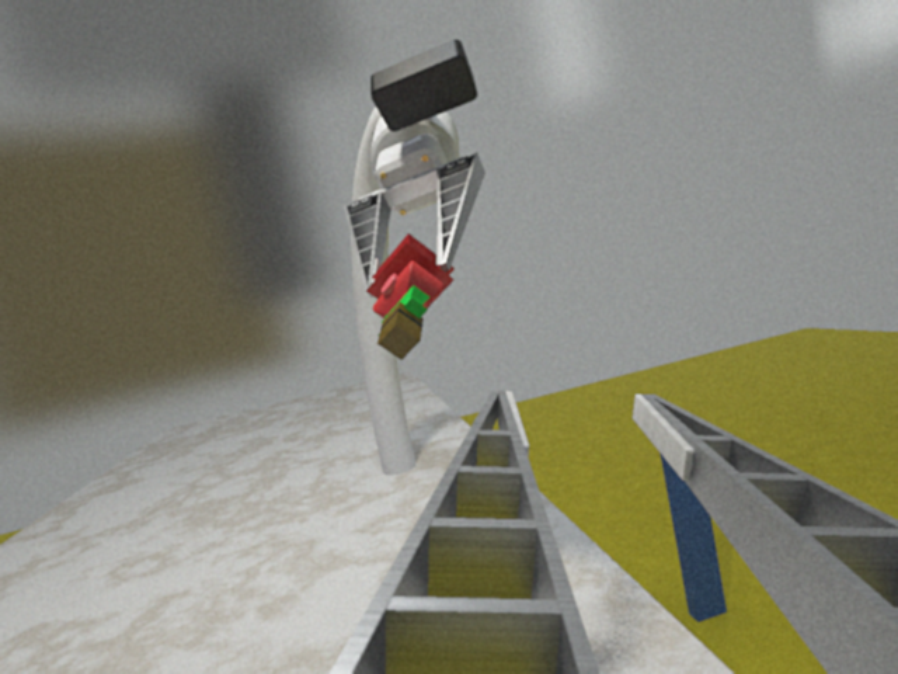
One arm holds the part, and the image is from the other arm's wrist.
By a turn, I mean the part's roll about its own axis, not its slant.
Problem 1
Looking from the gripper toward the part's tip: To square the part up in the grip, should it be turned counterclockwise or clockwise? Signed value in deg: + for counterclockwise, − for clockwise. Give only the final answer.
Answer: 28
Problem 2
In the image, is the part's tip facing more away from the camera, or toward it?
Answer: Toward
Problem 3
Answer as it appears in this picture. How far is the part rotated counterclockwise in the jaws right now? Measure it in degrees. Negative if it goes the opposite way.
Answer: 28
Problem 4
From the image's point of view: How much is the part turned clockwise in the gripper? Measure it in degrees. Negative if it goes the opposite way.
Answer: -28
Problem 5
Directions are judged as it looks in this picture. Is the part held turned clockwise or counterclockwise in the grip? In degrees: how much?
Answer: 28 degrees counterclockwise
